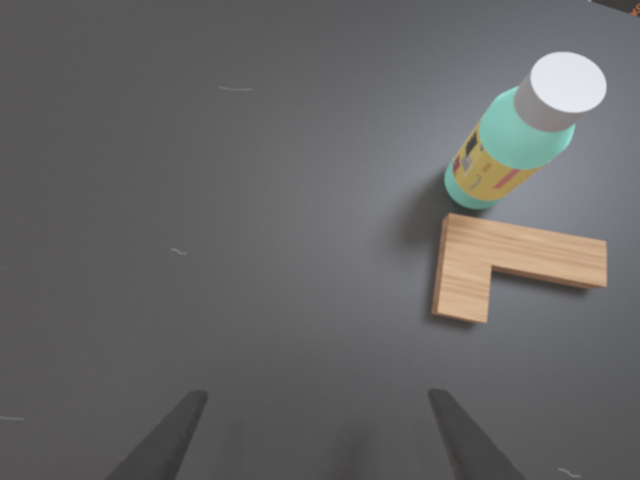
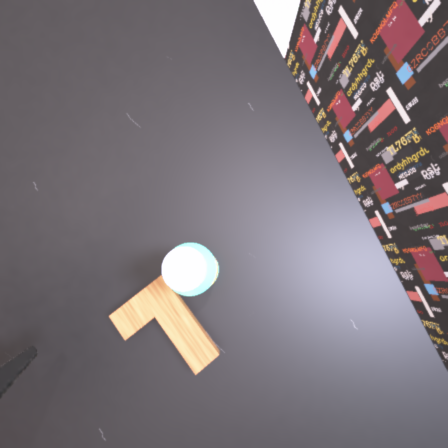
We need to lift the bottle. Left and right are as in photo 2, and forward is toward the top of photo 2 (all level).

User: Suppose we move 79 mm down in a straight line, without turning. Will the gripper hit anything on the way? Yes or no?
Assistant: Yes
